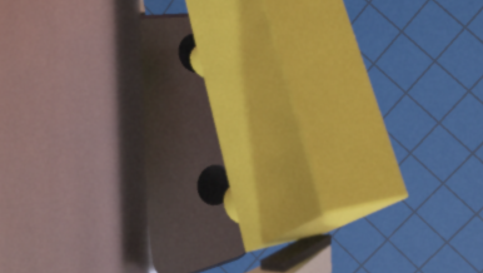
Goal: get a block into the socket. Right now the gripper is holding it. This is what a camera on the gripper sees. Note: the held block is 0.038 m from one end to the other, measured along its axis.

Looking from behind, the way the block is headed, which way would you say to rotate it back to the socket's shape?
Counterclockwise.
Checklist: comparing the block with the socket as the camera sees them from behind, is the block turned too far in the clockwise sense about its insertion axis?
Yes
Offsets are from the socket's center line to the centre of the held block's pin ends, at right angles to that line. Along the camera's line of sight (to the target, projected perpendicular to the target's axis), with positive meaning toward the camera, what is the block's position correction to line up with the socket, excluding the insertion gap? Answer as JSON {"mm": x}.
{"mm": -5.2}
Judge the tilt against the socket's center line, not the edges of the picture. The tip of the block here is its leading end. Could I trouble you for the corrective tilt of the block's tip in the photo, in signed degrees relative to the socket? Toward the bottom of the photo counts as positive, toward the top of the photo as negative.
-19.1°
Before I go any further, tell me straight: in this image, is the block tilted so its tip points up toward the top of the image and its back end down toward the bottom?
No
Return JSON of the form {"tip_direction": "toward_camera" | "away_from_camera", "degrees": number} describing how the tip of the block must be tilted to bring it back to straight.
{"tip_direction": "toward_camera", "degrees": 2.5}
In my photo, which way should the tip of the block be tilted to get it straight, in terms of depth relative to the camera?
Toward the camera
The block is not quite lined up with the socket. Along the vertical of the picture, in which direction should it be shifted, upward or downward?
Upward
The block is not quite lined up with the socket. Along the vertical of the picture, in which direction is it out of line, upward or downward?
Downward
